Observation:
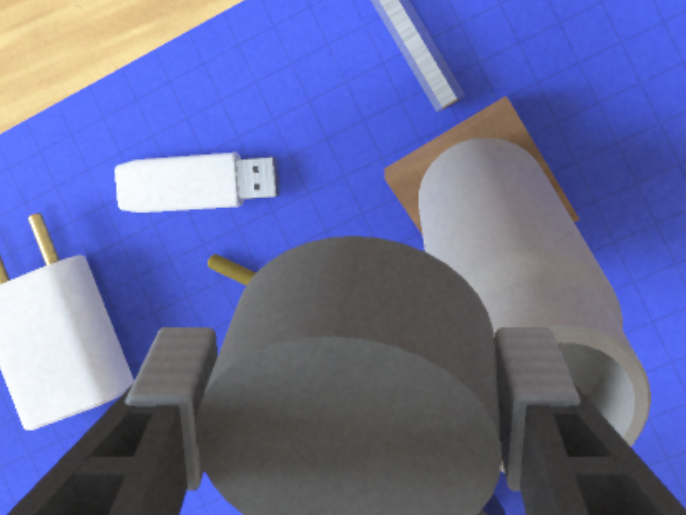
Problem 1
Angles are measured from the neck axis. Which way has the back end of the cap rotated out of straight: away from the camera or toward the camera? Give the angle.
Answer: Away from the camera, 8°

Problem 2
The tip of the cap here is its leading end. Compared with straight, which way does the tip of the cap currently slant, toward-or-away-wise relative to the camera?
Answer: Toward the camera

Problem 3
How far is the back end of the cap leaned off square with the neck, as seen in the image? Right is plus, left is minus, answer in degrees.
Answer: -7°

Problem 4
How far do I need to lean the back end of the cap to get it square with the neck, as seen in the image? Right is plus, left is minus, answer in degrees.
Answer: 7°

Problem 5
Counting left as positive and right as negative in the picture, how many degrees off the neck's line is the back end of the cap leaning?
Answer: 7°

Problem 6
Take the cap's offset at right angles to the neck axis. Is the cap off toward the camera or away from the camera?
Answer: toward the camera

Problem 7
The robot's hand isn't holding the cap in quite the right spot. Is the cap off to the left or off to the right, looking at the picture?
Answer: It's off to the left.

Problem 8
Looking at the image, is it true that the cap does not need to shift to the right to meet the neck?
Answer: No
